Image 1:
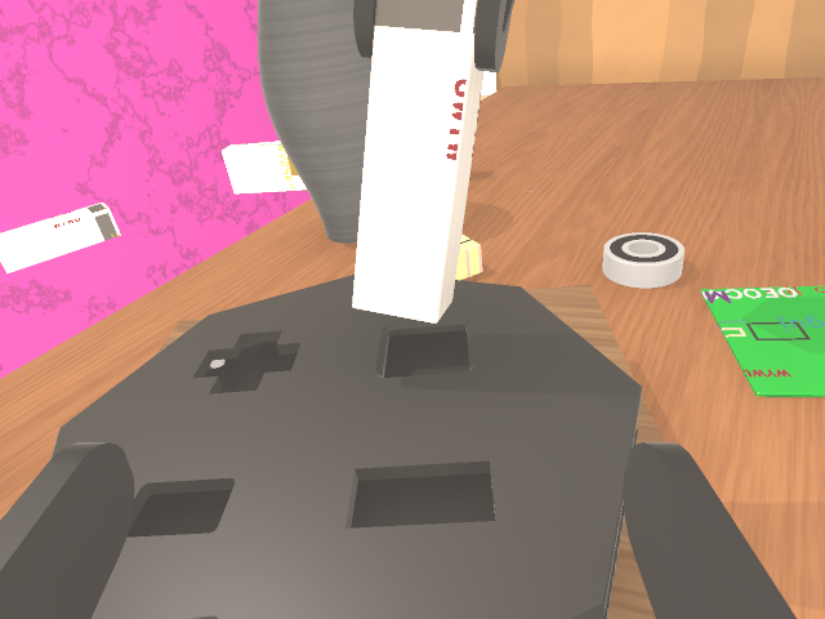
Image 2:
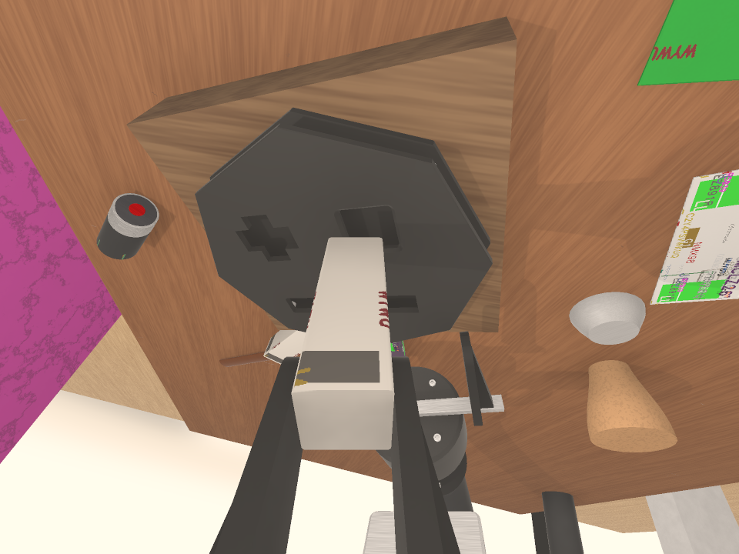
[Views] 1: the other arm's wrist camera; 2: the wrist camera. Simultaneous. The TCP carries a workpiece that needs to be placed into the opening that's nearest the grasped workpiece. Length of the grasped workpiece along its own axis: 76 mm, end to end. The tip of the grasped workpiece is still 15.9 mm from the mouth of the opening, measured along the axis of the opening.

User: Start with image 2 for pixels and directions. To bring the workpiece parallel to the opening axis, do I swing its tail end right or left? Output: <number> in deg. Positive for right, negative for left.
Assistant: -6

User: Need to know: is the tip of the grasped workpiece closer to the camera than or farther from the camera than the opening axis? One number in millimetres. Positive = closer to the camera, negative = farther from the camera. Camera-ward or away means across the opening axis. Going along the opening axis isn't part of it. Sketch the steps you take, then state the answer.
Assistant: Image 2: tip at (355, 261), opening at (369, 231)
Image 1: tip at (404, 303), opening at (425, 345)
Let g be the gap along the axis, d the offset away from image 2's camera, and s the offset to the right in image 2
s ≈ -2.2 mm
In image 2 it looks 13.5 mm out along the axis: 0.66 g + 0.75 d + 0.01 s = 13.5
In image 1 it looks 11.8 mm out along the axis: 0.82 g - 0.49 d - 0.3 s = 11.8
Solving: g = 16.0 mm, d = 4.0 mm
Answer: -4.0

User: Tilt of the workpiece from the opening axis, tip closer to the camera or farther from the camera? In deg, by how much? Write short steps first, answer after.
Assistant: If it were straight, the workpiece would be seen about 47° from end-on
It's seen about 29° from end-on
Its tail end leans 47 - 29 = 18° closer to the camera, so its tip points farther from the camera
Answer: Farther, 18 deg

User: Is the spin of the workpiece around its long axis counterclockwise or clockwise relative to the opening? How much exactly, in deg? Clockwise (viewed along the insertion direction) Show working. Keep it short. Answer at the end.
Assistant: Across its tip, its midline runs from (329, 261) to (382, 261)
Matched to the opening, that would run from (330, 266) to (381, 256)
So it's rolled about 12° clockwise
Answer: Clockwise, 12 deg
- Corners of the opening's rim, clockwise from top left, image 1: (387, 326), (465, 319), (469, 367), (380, 374)
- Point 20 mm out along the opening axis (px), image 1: (416, 284)
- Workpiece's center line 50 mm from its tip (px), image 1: (426, 105)
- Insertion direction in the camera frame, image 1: [0.13, 0.85, 0.51]
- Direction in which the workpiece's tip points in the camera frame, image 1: [-0.11, 0.94, 0.31]
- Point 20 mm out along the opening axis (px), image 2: (360, 263)
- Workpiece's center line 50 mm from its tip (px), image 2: (350, 343)
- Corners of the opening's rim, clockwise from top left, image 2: (336, 212), (390, 207), (399, 249), (351, 252)
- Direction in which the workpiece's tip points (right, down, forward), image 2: [0.00, -0.53, 0.85]
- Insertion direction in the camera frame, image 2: [0.17, -0.73, 0.66]
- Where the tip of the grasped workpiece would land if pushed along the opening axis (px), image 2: (362, 236)
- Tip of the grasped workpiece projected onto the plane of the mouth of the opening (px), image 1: (412, 351)

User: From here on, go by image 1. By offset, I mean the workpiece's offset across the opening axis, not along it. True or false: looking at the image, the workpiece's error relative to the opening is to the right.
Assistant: False

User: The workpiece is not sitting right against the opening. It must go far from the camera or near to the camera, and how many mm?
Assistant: Far from the camera, by 2.2 mm.
